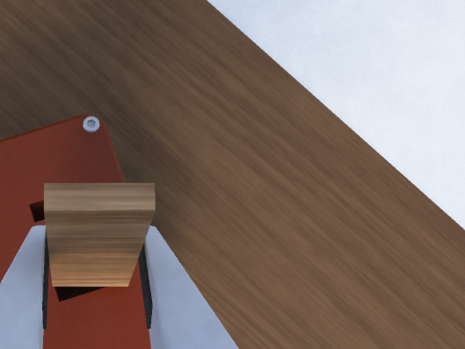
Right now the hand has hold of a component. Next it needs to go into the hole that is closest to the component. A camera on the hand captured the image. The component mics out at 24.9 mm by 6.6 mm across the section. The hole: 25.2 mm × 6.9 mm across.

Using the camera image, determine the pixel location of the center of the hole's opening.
(90, 281)
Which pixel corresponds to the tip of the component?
(90, 276)
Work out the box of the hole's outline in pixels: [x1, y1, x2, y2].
[53, 261, 127, 301]
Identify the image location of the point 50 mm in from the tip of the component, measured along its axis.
(95, 231)
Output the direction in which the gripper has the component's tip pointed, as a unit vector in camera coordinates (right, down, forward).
[0.00, 0.27, 0.96]
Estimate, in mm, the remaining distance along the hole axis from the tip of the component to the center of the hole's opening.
Can't tell exactly when looking along the axis: roughly 8 to 33 mm. A side view would settle it.
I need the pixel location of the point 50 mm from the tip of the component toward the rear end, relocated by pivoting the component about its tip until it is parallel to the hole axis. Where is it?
(88, 253)
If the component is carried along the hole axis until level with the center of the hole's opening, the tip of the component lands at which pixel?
(90, 281)
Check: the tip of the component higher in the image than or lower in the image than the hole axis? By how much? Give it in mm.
0 mm
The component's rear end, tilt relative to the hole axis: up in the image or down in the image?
up
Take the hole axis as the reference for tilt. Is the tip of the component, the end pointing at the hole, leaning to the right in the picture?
No
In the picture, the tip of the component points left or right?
left
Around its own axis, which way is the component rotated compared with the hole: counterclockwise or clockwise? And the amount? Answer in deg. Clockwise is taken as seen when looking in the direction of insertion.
clockwise, 17 degrees
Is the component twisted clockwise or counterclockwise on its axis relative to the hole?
clockwise
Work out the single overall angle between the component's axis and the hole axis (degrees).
7 degrees
